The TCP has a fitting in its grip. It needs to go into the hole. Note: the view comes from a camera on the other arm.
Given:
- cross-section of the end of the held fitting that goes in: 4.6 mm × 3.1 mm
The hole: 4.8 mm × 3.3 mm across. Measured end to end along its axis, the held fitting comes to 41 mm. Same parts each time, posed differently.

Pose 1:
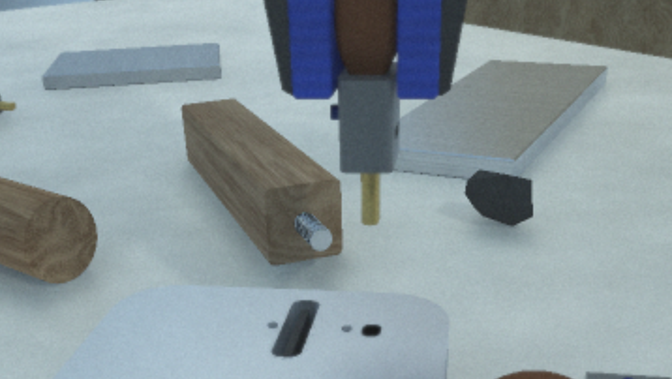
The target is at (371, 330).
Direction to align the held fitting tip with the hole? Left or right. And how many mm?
0.0 mm
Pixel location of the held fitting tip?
(370, 221)
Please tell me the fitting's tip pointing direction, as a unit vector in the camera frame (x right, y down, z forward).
[0.04, 0.84, 0.55]

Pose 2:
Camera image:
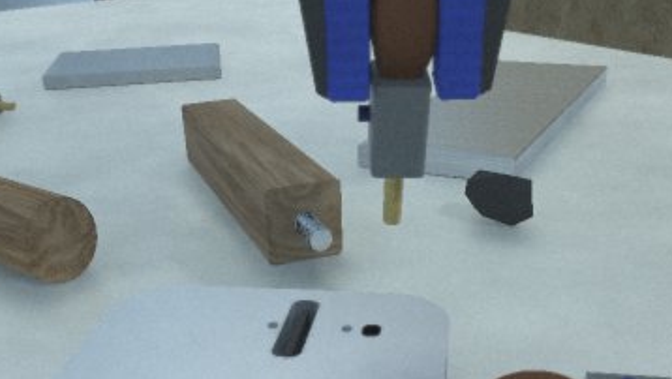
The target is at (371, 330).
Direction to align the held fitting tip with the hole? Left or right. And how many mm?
left, 3.7 mm
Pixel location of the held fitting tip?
(391, 219)
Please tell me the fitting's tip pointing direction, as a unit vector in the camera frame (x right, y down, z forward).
[0.00, 0.77, 0.63]

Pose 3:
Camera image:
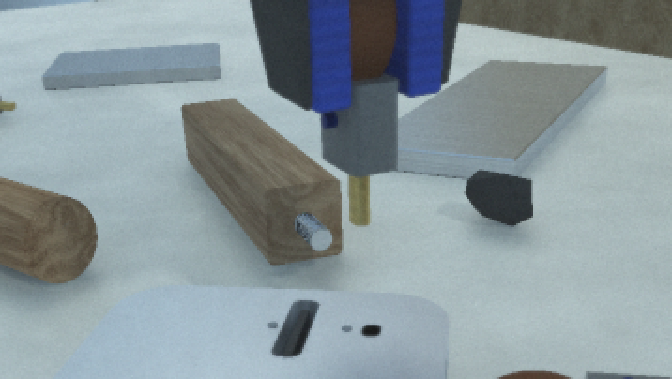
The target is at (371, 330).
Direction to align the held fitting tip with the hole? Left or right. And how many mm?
right, 1.9 mm
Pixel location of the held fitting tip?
(359, 222)
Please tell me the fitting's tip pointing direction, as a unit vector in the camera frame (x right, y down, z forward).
[0.04, 0.84, 0.55]

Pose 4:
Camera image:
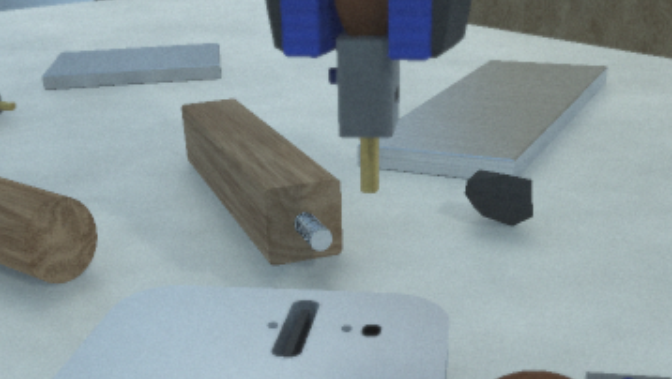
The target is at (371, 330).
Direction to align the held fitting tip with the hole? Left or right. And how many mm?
right, 0.1 mm
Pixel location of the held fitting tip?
(370, 189)
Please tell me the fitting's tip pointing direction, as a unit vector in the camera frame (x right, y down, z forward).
[0.04, 0.84, 0.55]

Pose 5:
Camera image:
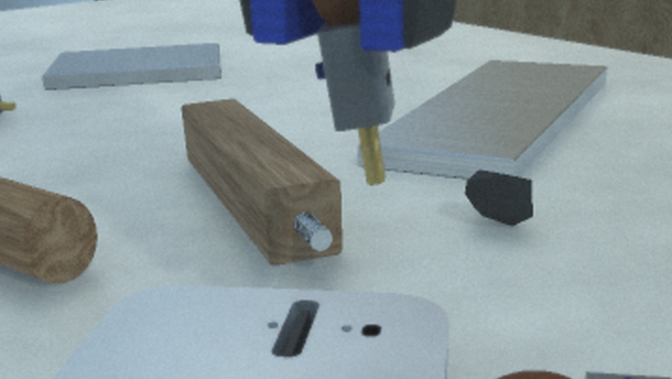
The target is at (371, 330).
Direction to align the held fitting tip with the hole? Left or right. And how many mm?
left, 1.0 mm
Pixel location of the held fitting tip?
(376, 180)
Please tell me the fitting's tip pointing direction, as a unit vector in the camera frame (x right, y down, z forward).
[0.19, 0.83, 0.52]

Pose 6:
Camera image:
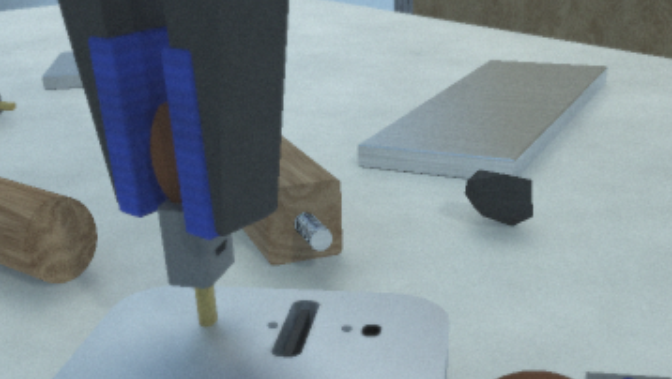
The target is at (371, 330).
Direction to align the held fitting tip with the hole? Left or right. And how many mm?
right, 31.1 mm
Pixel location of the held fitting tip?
(208, 321)
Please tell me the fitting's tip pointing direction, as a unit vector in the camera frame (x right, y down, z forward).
[0.04, 0.84, 0.55]
